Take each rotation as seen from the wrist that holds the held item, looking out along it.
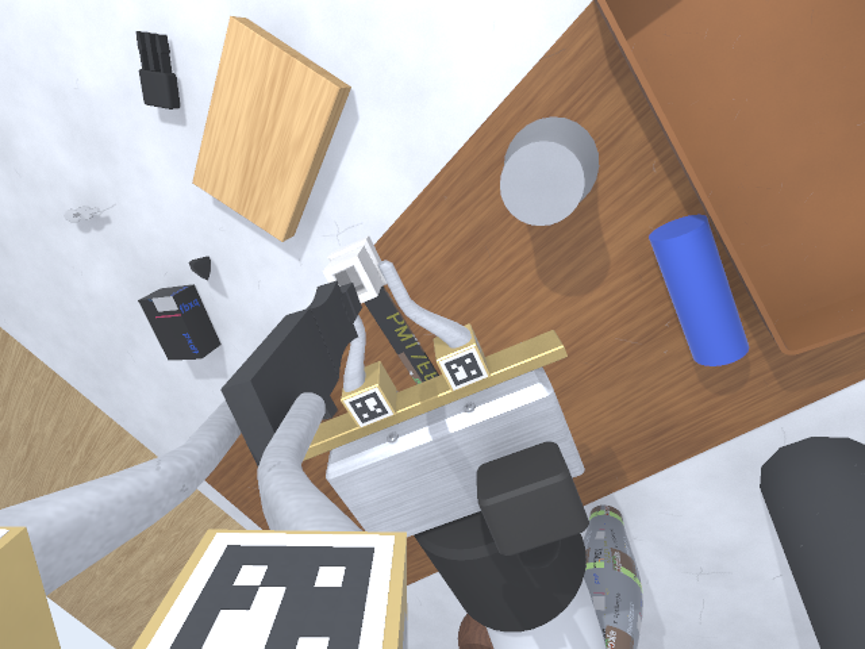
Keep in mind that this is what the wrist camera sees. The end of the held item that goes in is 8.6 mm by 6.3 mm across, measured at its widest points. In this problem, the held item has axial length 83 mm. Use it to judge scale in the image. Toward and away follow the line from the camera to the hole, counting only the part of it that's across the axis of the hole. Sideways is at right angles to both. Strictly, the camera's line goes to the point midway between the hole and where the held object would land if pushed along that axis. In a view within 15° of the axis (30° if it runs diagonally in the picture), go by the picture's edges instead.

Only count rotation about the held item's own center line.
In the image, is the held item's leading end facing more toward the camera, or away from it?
Away
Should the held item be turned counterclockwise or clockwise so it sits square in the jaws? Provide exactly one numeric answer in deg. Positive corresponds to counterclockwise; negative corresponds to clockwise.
-18
